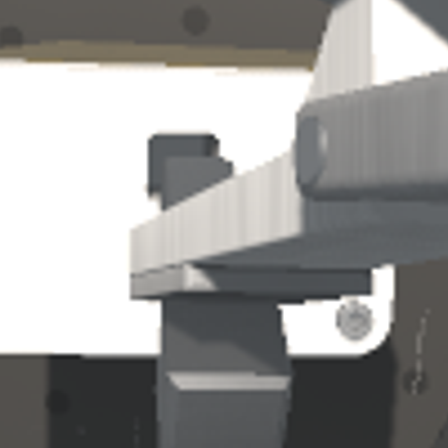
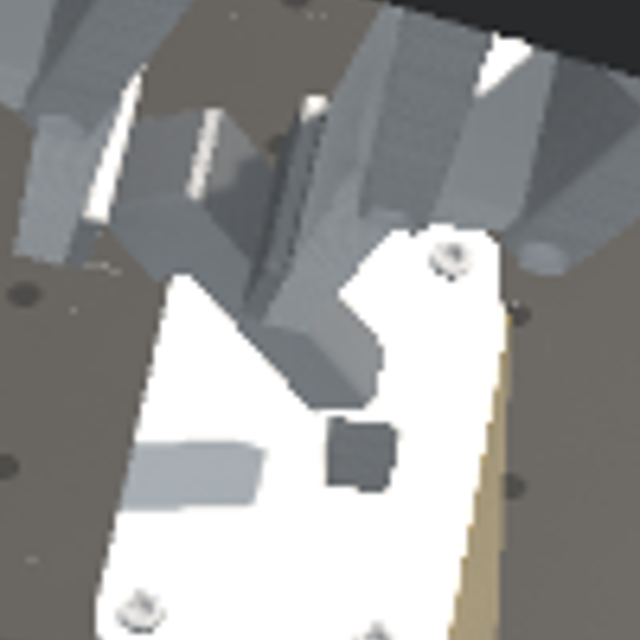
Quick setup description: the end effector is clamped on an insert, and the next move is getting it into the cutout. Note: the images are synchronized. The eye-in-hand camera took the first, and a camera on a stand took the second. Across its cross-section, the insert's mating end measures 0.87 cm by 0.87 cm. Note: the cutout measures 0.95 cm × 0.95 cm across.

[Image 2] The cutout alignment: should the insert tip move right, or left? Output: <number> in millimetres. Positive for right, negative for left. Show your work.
Tip at (348, 379), cutout at (356, 454)
Gap along the axis ≈ 16.4 mm
Pushed straight in, it lands at (355, 454)
Its miss has a component of 1.3 px left
Scale that way ≈ 8.69 px/mm
Offset = 1.3 / 8.69 = 0.1 mm
So: 0.1
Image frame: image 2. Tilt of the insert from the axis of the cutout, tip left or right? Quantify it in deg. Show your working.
Tip at (348, 379)
30 mm back along its center line: (216, 227)
If it were straight, that would be at (335, 231)
The difference has a component of 119.3 px left
At about 9.49 px/mm, that's 119.3 / 9.49 = 12.6 mm
Its rear end leans asin(12.6 / 30) = 25° that way, so its tip points right
So: right, 25 degrees
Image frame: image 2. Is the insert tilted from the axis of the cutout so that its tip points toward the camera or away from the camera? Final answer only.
toward
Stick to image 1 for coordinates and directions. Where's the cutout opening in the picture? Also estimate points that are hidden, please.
(183, 168)
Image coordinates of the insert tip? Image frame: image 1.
(196, 186)
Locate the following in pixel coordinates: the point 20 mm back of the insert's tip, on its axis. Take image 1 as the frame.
(208, 287)
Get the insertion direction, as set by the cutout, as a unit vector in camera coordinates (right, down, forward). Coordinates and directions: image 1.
[-0.13, -0.25, 0.96]
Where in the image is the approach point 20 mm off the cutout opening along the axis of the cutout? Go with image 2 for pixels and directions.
(348, 363)
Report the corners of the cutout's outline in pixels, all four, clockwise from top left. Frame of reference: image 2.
(323, 414), (404, 425), (390, 496), (308, 484)
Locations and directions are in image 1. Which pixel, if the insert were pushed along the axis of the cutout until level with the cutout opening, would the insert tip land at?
(182, 169)
